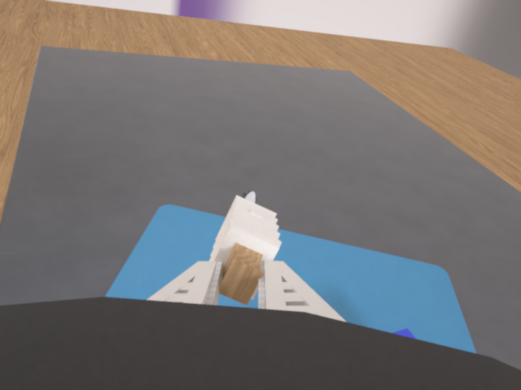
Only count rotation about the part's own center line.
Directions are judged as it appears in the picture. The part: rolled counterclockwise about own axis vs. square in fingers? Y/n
no
